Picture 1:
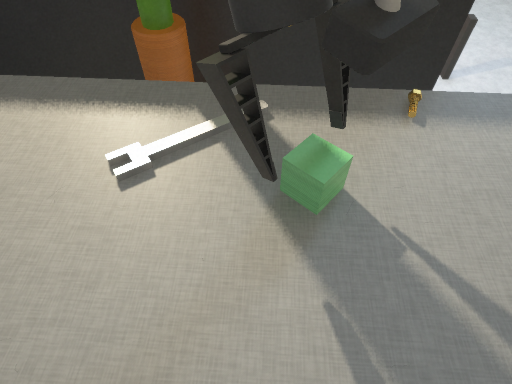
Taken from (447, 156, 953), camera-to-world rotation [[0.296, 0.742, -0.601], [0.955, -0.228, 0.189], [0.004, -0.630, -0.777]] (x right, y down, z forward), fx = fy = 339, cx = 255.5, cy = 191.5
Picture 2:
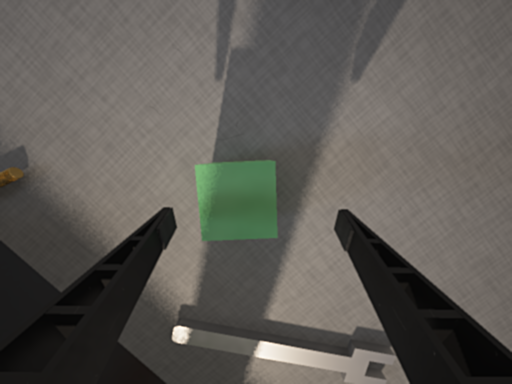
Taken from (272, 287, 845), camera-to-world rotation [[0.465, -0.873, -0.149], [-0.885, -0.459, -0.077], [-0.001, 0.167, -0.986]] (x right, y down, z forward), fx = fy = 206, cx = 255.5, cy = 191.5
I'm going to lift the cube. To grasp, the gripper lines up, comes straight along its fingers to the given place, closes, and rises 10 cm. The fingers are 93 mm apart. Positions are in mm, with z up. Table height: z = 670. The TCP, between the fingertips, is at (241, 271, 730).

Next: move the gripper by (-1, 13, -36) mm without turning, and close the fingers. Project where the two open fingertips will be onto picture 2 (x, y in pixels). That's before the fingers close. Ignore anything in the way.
(176, 196) and (301, 197)

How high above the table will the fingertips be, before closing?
24 mm

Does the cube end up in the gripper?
Yes

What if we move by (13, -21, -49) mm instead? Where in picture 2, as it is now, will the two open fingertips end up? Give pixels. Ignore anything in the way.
(229, 197) and (343, 198)

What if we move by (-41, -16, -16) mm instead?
(181, 271) and (316, 273)

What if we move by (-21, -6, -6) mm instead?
(173, 247) and (322, 249)

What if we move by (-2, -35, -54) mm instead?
(236, 219) and (345, 221)

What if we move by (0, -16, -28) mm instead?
(211, 216) and (340, 217)

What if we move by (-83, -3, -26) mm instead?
(147, 302) and (269, 304)

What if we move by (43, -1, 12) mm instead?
(203, 151) and (392, 153)

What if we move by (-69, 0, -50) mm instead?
(164, 269) and (272, 270)
